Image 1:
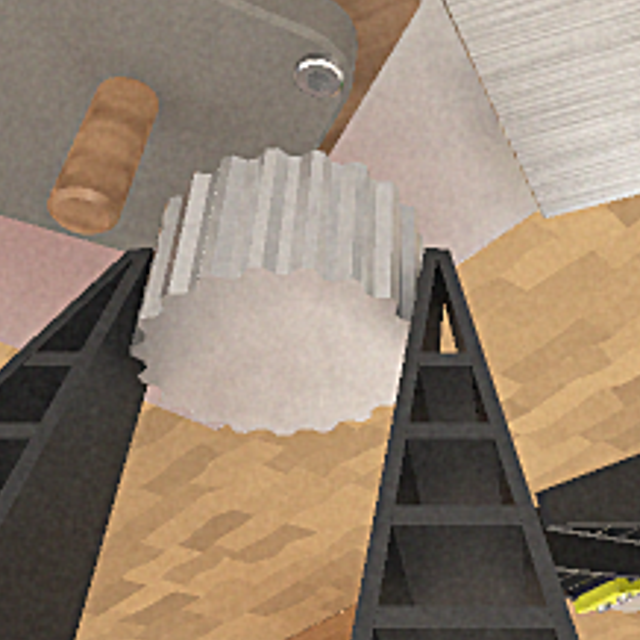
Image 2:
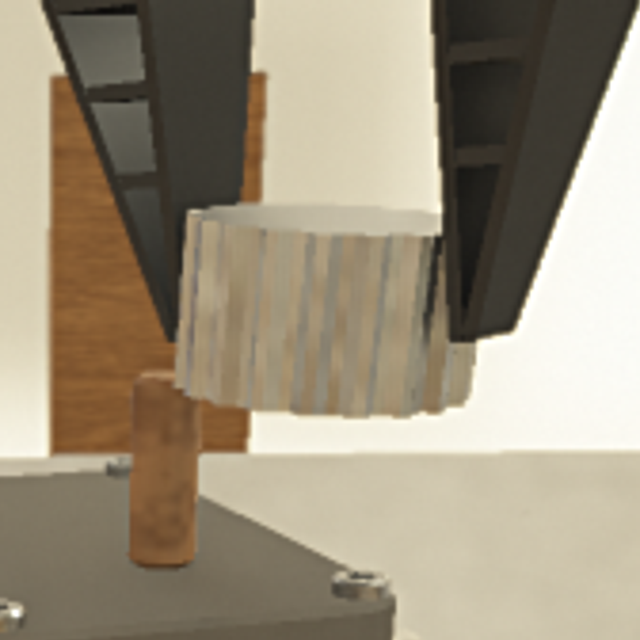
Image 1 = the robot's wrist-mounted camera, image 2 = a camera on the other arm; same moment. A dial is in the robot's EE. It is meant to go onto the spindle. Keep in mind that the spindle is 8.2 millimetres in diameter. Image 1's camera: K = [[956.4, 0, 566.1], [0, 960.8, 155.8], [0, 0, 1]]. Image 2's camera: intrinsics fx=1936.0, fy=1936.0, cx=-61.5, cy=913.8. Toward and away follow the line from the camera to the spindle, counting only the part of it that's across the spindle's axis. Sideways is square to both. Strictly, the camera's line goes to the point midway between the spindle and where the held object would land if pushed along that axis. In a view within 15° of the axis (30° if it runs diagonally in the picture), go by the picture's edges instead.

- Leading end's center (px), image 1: (295, 241)
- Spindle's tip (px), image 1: (81, 216)
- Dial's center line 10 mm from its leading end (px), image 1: (288, 304)
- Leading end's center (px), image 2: (320, 390)
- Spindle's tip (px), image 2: (167, 374)
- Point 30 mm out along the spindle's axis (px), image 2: (175, 102)
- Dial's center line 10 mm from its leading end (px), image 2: (330, 295)
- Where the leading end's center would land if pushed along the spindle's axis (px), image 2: (320, 399)
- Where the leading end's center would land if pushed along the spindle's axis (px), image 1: (296, 235)
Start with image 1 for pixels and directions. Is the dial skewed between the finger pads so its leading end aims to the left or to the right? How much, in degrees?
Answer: 7 deg left
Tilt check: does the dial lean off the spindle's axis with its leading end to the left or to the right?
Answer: Left
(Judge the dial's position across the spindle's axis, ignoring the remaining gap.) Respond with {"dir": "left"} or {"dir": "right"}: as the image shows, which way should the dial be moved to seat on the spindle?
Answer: {"dir": "left"}
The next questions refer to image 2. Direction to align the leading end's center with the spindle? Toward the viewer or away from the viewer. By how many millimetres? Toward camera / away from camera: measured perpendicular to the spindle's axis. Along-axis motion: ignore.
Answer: 18.5 mm away
